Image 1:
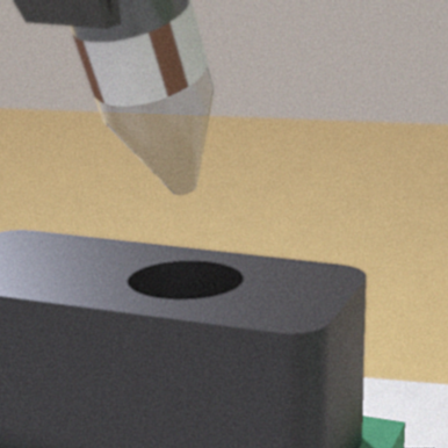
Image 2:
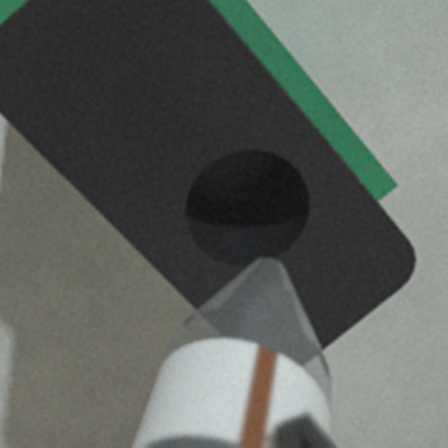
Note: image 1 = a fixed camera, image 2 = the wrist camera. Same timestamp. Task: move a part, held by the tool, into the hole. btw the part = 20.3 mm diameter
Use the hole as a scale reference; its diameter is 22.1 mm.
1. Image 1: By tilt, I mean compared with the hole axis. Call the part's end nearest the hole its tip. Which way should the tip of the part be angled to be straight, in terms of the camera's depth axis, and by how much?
Toward the camera, 17°

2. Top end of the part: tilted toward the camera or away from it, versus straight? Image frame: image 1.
Toward

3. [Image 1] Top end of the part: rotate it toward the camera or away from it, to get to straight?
Away

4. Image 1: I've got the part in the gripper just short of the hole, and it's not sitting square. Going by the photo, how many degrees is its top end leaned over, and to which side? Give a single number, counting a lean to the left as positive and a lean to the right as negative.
13°

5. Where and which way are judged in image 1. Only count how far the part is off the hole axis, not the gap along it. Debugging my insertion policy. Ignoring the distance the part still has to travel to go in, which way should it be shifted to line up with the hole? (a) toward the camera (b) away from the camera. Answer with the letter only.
b
